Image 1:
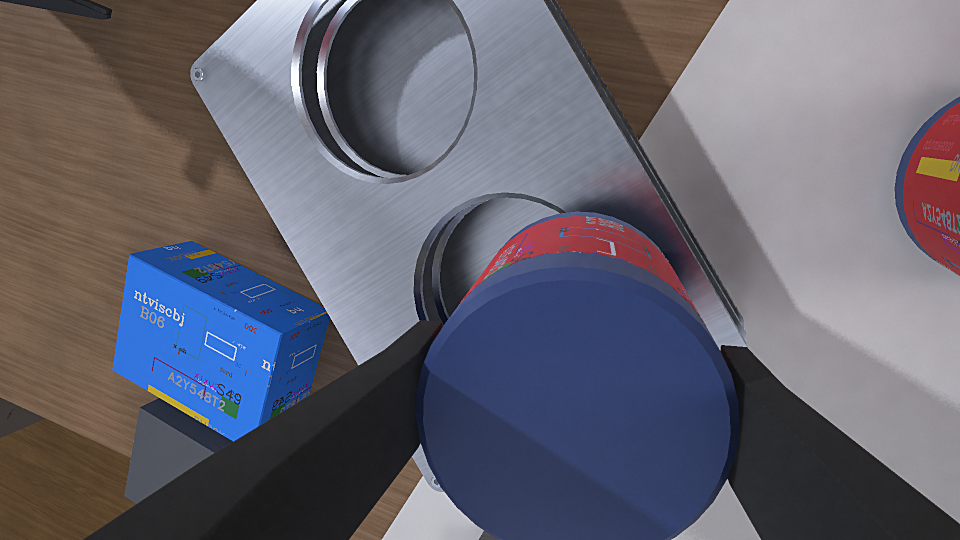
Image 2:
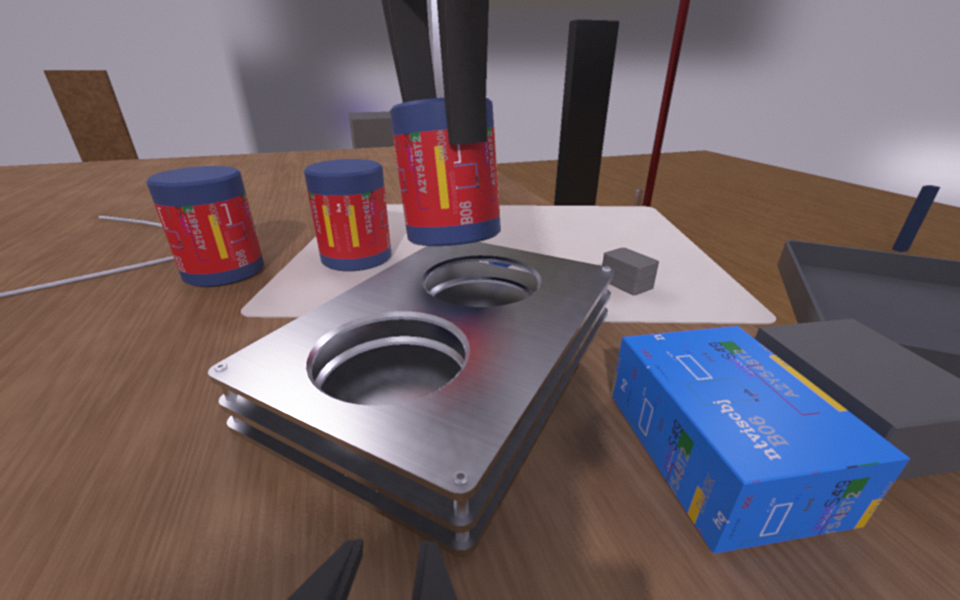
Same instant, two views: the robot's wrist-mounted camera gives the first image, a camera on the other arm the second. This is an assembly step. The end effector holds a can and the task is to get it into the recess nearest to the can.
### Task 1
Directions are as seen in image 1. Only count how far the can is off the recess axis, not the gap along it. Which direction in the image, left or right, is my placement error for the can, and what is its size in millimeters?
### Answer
Right, 29.5 mm

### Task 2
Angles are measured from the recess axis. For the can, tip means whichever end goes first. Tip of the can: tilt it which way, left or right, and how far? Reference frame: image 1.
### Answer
10.5° to the right

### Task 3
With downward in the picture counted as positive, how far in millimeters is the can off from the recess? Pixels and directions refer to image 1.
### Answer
-4.2 mm
